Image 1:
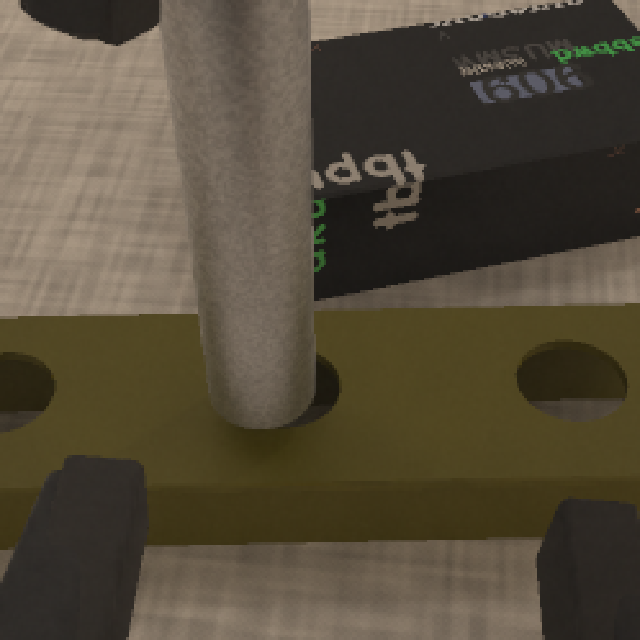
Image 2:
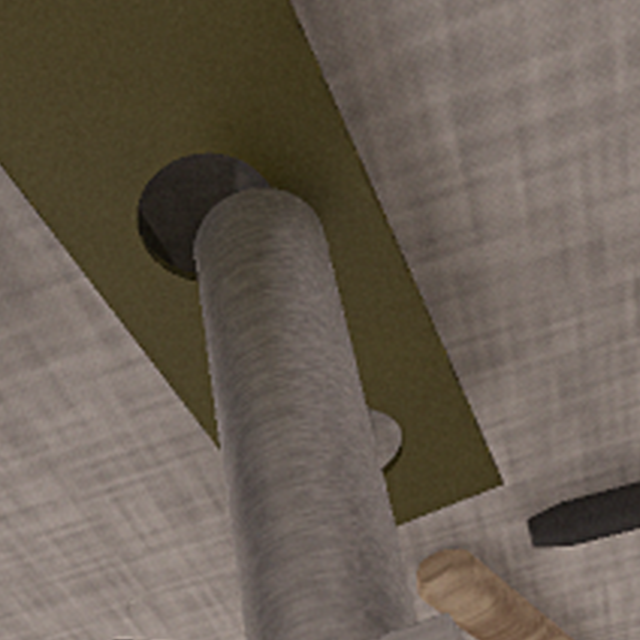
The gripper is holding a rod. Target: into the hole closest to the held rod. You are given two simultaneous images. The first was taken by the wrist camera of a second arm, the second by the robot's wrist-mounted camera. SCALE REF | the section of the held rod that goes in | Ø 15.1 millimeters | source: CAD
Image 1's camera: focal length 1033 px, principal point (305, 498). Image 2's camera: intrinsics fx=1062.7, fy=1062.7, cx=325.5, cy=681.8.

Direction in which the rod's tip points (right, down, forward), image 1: [0.02, 0.59, 0.81]
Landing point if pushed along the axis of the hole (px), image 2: (256, 226)
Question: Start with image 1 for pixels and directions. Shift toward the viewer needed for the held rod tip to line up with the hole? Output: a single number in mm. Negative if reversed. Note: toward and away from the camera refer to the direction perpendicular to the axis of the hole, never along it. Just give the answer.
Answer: -4.5
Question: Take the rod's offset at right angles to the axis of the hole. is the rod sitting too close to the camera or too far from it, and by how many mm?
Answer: too close to the camera, 4.5 mm
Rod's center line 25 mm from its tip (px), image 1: (251, 251)
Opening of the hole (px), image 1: (285, 385)
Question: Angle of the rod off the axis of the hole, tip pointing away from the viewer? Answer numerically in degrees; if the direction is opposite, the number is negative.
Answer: 1
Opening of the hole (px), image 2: (208, 221)
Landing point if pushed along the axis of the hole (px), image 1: (263, 409)
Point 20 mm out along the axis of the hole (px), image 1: (281, 282)
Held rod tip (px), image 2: (260, 249)
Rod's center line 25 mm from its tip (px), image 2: (288, 398)
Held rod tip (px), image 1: (261, 388)
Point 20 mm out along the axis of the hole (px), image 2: (222, 334)
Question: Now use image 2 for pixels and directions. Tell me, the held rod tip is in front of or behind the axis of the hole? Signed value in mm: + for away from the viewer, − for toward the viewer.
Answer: 1.5
